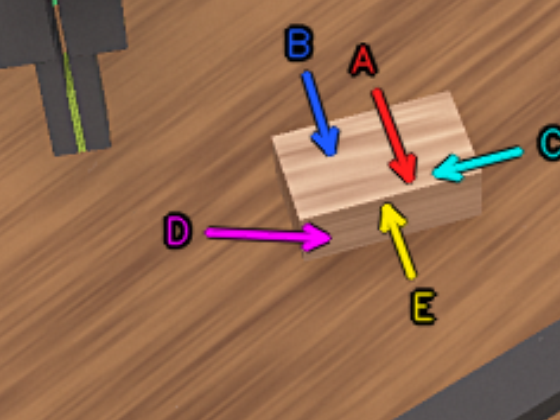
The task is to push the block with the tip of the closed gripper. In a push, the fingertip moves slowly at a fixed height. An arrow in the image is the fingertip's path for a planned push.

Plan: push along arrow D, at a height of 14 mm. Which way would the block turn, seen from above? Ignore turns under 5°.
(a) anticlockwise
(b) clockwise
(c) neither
a
